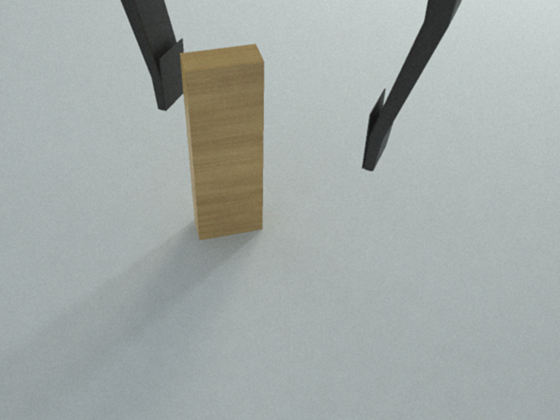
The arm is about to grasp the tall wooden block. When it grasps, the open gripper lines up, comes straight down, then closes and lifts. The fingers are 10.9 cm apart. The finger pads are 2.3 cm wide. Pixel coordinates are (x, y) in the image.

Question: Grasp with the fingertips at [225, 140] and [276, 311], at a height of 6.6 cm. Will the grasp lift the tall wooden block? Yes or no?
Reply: No
